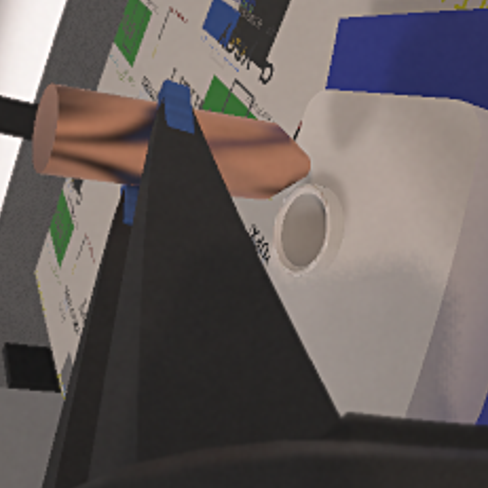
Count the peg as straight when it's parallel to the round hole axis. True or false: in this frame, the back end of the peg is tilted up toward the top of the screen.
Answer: False
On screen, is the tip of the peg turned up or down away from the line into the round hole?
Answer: up
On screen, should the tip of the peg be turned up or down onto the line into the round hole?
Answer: down
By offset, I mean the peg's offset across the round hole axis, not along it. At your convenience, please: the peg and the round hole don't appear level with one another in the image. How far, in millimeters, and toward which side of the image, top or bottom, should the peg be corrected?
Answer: Toward the bottom, 18.7 mm
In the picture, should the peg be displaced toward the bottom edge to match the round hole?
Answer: Yes
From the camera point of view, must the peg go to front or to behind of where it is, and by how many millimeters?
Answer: To behind, 4.7 mm
